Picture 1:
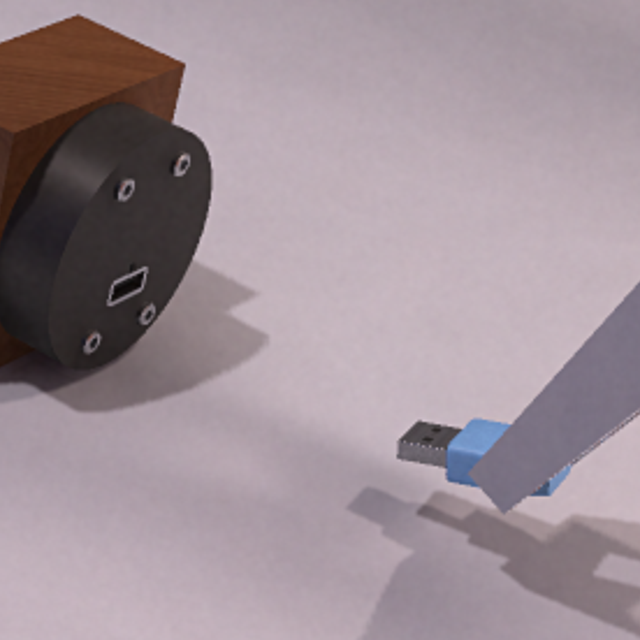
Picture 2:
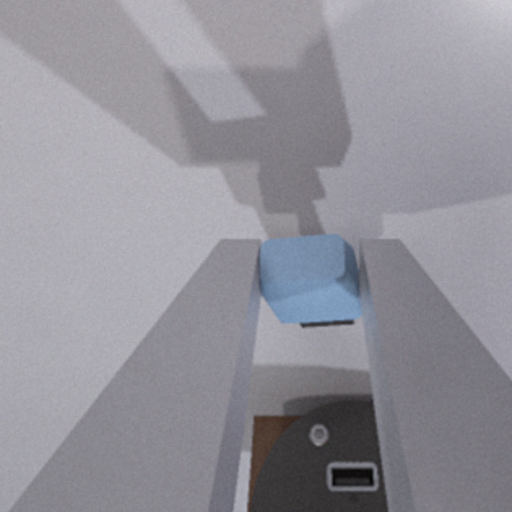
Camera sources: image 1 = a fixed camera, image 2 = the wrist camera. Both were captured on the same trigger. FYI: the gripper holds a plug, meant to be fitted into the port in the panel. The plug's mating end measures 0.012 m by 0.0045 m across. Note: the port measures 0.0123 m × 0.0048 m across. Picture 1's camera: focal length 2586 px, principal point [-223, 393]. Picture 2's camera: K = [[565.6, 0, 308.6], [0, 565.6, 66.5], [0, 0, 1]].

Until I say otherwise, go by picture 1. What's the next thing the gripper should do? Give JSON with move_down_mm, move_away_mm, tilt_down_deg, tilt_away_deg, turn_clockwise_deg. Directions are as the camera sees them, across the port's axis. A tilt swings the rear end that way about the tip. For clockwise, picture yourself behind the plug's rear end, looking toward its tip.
{"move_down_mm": -1.2, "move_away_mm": -10.6, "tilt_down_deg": 17, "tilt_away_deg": 0, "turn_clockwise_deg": 0}

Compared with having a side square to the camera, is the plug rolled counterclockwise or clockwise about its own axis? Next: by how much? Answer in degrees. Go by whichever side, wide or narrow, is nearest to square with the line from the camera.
26 deg counterclockwise
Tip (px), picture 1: [406, 439]
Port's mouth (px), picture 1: [127, 286]
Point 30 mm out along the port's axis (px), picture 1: [233, 341]
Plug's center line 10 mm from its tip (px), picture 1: [450, 447]
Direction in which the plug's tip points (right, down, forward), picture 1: [-0.83, -0.17, 0.53]
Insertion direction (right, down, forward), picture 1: [-0.72, -0.44, 0.53]
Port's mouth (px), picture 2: [352, 476]
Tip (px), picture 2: [327, 315]
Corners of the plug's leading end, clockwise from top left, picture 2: [301, 307], [354, 303], [355, 324], [301, 328]
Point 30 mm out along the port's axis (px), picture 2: [357, 432]
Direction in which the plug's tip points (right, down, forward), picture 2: [0.16, 0.63, 0.76]
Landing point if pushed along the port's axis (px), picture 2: [323, 450]
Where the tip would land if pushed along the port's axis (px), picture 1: [143, 300]

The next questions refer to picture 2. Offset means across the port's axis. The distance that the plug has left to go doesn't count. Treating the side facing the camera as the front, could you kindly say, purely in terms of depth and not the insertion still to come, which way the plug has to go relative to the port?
Toward the front

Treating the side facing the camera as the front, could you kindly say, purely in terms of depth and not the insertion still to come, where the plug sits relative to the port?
Behind it
